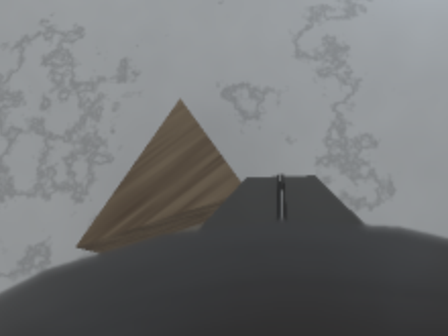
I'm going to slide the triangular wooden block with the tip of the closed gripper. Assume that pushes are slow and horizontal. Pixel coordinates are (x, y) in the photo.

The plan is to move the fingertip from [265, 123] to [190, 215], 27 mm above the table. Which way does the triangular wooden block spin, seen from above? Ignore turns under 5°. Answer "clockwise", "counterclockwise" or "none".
clockwise
